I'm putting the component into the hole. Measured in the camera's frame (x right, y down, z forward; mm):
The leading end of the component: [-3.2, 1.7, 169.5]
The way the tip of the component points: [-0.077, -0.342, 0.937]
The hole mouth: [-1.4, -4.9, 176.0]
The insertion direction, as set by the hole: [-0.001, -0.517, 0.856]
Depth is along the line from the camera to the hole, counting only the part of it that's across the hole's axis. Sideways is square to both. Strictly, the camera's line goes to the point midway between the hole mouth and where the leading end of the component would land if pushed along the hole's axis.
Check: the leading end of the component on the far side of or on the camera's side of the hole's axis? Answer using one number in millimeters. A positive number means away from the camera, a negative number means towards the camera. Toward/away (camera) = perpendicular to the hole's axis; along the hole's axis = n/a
2.3

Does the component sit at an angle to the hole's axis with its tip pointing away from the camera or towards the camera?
away

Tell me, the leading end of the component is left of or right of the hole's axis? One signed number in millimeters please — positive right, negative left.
-1.8

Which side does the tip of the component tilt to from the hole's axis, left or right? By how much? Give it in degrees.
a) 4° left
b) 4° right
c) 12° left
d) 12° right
a
